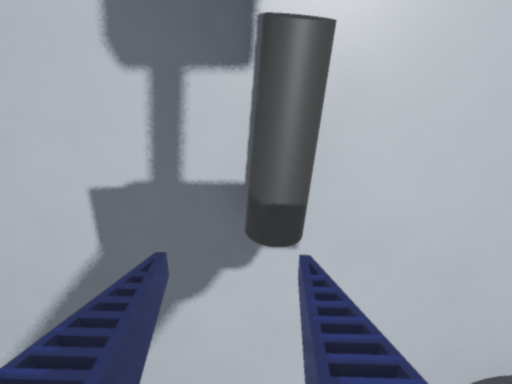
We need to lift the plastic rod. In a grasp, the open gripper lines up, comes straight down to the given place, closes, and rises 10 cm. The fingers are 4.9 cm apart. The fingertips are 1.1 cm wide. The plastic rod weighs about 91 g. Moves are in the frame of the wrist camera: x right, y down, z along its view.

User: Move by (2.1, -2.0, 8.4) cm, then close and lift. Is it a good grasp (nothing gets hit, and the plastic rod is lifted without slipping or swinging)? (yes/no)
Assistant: yes

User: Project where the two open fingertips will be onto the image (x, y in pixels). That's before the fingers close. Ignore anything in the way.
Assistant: (234, 203) and (319, 205)

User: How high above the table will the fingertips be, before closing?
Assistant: 1.0 cm

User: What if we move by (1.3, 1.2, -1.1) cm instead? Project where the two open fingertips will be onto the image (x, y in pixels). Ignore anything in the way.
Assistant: (198, 304) and (338, 307)

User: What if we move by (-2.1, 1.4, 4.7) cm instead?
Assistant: (144, 276) and (244, 278)

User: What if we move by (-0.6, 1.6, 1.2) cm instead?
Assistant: (159, 297) and (280, 300)

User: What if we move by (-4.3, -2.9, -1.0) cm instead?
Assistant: (39, 187) and (177, 189)

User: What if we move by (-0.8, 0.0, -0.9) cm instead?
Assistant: (141, 268) and (279, 271)

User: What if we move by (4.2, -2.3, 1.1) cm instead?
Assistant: (278, 202) and (401, 204)
